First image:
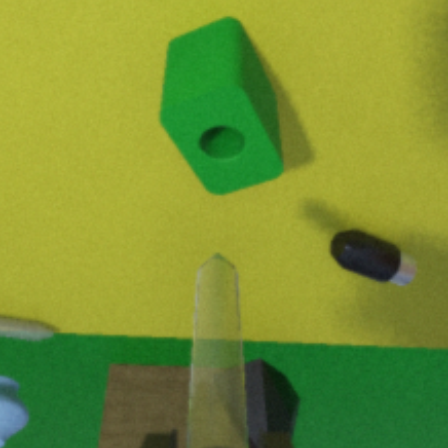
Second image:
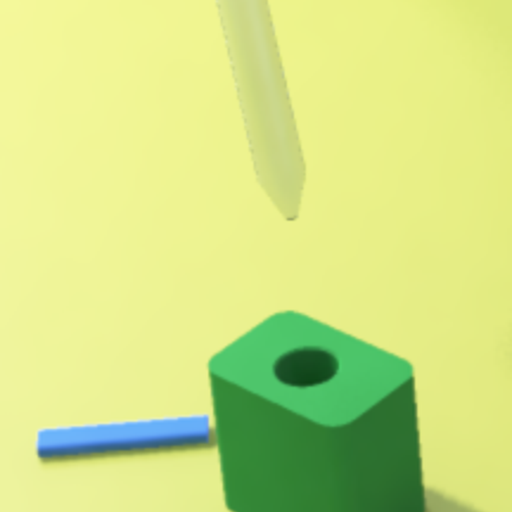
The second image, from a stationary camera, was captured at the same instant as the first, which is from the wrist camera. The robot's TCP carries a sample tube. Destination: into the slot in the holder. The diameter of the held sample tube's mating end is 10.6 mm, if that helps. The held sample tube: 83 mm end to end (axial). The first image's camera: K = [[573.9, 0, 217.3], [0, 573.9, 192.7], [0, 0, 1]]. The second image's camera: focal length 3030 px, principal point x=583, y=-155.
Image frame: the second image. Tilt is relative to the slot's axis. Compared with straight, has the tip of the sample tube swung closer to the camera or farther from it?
closer
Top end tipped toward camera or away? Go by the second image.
away
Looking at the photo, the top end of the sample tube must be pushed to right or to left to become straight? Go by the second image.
right
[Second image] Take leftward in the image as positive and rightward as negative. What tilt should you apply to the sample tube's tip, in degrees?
6.7°
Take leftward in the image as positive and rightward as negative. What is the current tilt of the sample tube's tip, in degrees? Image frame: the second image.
-6.7°
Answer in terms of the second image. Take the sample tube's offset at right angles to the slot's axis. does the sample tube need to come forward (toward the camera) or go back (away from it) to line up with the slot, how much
back, 4.1 mm
